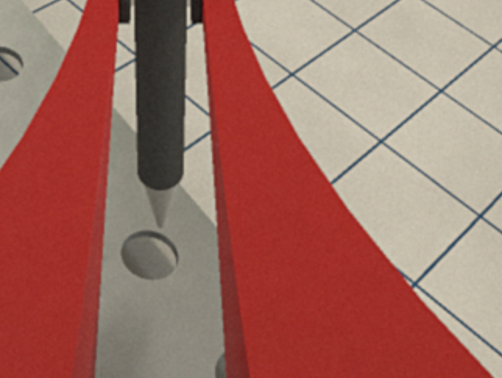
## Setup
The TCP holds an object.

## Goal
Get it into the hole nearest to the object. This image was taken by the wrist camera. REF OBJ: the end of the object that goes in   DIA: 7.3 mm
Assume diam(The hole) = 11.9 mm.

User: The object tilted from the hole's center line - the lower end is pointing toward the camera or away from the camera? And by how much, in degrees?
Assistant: away, 4°
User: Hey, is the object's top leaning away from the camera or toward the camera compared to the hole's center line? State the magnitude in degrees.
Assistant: toward, 4°
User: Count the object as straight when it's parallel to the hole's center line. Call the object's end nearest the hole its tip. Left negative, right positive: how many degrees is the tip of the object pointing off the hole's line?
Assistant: 9°
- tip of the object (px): (160, 224)
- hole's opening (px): (149, 254)
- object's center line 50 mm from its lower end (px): (160, 37)
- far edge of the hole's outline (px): (155, 231)
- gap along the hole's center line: 14.4 mm
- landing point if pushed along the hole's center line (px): (148, 269)
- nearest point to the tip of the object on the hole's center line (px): (161, 209)
